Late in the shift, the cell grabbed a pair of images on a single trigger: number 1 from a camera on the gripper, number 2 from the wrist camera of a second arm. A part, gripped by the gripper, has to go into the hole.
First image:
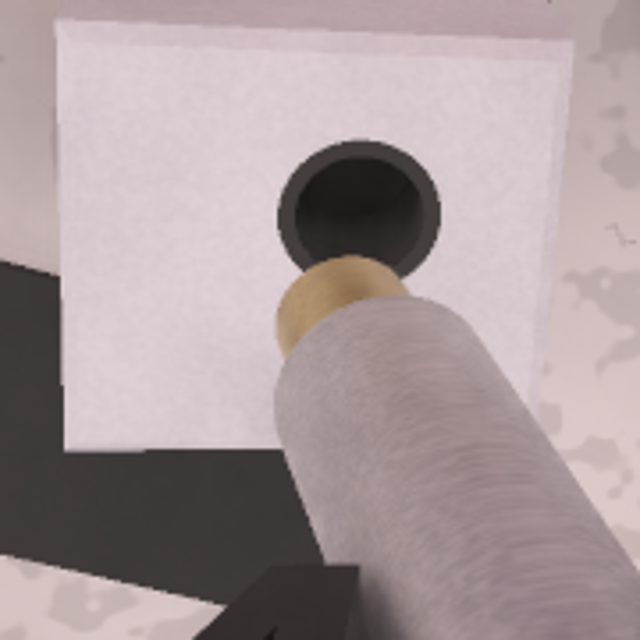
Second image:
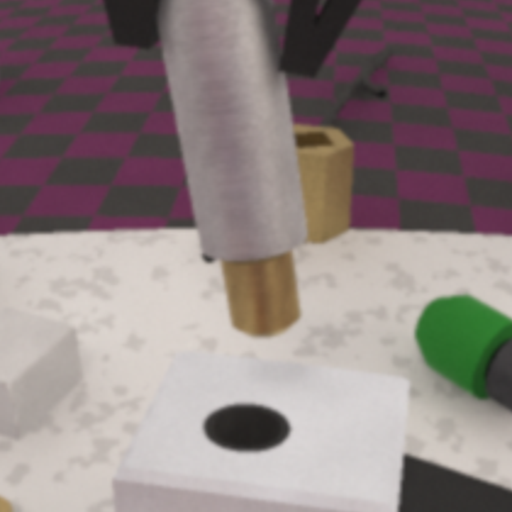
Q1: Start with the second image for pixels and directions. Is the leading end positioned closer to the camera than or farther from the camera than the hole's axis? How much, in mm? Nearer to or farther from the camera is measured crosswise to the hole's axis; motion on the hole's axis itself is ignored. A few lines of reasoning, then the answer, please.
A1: The second image: leading end at [267, 326], hole at [246, 427]
The first image: leading end at [340, 312], hole at [359, 217]
Let g be the gap along the axis, d the offset away from the second image's camera, and s the offset to the right in the second image
s ≈ 2.7 mm
In the second image it looks 15.1 mm out along the axis: 0.83 g + 0.56 d - 0.01 s = 15.1
In the first image it looks 6.9 mm out along the axis: 0.37 g + 0.93 d - 0.04 s = 6.9
Solving: g = 18.0 mm, d = 0.4 mm
Answer: 0.4 mm farther
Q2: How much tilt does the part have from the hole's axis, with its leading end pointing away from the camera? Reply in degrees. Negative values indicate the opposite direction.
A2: -2
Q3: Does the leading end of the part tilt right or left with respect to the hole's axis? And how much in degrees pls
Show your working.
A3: Leading end at [267, 326]
30 mm back along its center line: [236, 132]
If it were straight, that would be at [272, 132]
The difference has a component of 36.5 px left
At about 7.47 px/mm, that's 36.5 / 7.47 = 4.9 mm
Its back end leans asin(4.9 / 30) = 9° that way, so its leading end points right
Answer: 9° right
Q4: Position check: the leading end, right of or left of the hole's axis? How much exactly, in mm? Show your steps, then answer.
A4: Leading end at [267, 326], hole at [246, 427]
Gap along the axis ≈ 17.8 mm
Pushed straight in, it lands at [263, 426]
Its miss has a component of 16.7 px right
Scale that way ≈ 6.29 px/mm
Offset = 16.7 / 6.29 = 2.7 mm
Answer: 2.7 mm right
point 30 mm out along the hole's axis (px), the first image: [386, 374]
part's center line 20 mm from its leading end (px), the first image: [406, 438]
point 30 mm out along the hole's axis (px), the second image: [250, 252]
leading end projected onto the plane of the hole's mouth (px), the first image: [329, 226]
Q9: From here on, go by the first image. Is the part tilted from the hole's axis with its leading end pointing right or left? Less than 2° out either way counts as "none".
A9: left
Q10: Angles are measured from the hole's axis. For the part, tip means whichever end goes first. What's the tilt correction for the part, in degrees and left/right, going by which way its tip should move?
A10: 9° right
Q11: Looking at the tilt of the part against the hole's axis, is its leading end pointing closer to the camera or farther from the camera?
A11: closer
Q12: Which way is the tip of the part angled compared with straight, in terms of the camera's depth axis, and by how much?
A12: Toward the camera, 2°
